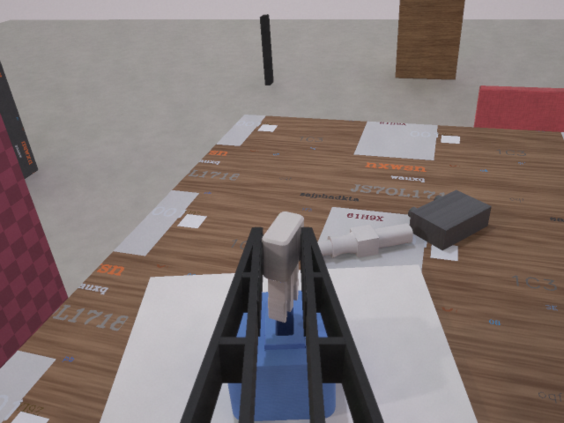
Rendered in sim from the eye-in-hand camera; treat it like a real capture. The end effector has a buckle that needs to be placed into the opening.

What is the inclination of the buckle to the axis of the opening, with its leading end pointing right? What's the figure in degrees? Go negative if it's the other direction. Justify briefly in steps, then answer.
Leading end at (283, 307)
30 mm back along its center line: (283, 252)
If it were straight, that would be at (279, 251)
The difference has a component of 4.3 px right
At about 2.5 px/mm, that's 4.3 / 2.5 = 1.7 mm
Its rear end leans asin(1.7 / 30) = 3° that way, so its leading end points left
=> -3
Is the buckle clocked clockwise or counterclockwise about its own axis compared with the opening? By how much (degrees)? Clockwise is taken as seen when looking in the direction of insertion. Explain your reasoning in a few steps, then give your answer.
Across its leading end, its midline runs from (275, 305) to (291, 310)
Matched to the opening, that would run from (274, 307) to (292, 307)
So it's rolled about 21° clockwise
=> clockwise, 21°
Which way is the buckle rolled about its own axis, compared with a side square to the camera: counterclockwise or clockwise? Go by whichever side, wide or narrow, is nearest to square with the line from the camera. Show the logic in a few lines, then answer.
Across its leading end, its midline runs from (275, 305) to (291, 310)
Square to the camera, that would run from (274, 307) to (292, 307)
So it's rolled about 21° clockwise
=> clockwise
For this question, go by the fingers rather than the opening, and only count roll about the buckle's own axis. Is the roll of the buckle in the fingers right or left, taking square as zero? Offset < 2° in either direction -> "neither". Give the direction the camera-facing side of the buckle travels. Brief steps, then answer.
Across its leading end, its midline runs from (275, 305) to (291, 310)
Square in the fingers, that would run from (274, 307) to (292, 307)
So it's rolled about 21° left
=> left
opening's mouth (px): (284, 320)
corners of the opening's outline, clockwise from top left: (275, 306), (293, 306), (294, 335), (275, 336)
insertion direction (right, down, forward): [0.06, 0.85, 0.53]
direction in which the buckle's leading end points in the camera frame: [0.00, 0.84, 0.55]
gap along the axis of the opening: 7.6 mm
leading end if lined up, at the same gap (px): (283, 307)
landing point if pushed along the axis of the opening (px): (284, 320)
